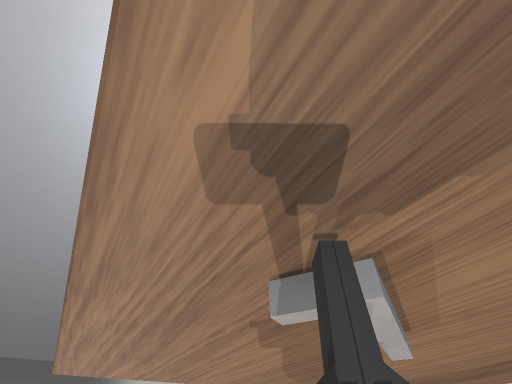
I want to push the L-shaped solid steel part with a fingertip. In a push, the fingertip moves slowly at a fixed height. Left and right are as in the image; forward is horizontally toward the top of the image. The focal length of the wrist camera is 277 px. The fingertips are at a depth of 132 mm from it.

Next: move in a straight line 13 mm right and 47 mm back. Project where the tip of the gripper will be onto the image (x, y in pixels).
[334, 291]

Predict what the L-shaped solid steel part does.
It slides along with almost no turn.

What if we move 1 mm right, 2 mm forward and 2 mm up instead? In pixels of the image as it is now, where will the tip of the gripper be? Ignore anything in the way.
[332, 254]
